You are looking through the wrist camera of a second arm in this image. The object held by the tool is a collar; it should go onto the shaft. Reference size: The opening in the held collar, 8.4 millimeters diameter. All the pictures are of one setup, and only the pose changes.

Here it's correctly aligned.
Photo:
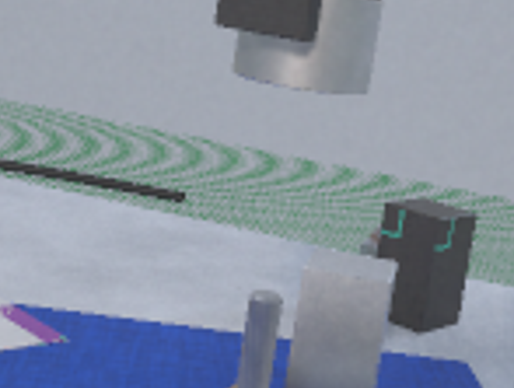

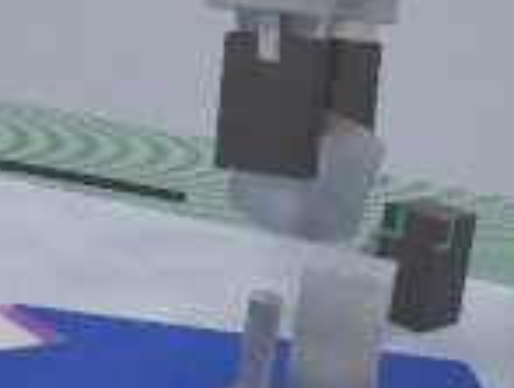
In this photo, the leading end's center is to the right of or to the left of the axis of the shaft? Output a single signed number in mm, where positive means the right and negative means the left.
2.5
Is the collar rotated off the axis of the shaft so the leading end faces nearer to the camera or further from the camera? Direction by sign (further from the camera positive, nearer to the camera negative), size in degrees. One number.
8
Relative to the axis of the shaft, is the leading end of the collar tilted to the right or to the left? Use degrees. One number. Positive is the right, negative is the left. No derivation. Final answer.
-9
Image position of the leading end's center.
(291, 211)

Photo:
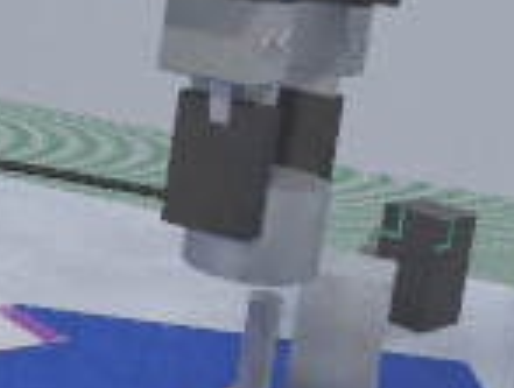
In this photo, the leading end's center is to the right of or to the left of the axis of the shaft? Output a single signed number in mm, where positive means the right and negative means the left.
-4.9
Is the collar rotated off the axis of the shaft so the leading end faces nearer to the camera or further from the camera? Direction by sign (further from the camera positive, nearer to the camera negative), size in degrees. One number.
0
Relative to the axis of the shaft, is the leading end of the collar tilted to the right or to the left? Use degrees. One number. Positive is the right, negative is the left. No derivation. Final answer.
0
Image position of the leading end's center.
(249, 264)
